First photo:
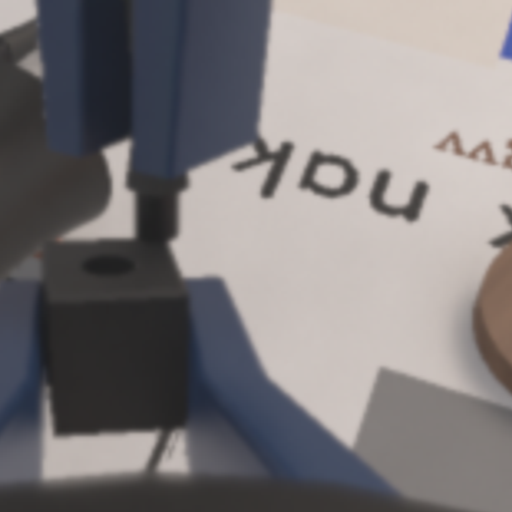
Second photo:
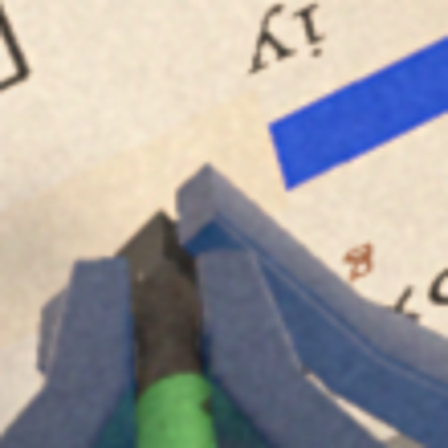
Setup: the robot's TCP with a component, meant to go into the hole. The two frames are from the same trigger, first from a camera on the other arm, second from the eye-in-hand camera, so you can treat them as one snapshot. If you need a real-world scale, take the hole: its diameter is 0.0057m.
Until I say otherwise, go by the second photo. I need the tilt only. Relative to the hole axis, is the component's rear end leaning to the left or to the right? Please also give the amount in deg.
0°

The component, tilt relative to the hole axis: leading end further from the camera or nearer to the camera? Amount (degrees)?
0°

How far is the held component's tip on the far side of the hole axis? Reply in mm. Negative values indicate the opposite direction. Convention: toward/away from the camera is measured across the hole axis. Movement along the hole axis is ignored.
-9.5

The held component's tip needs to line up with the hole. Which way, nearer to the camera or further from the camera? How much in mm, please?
Further, 9.5 mm
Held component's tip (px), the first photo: (157, 235)
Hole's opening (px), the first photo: (109, 264)
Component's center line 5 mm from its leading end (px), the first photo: (157, 192)
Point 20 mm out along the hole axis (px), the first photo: (106, 76)
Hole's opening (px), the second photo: (175, 366)
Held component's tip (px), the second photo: (162, 282)
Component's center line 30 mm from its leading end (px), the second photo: (173, 429)
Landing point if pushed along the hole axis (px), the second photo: (162, 281)
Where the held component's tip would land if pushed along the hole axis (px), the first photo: (157, 236)
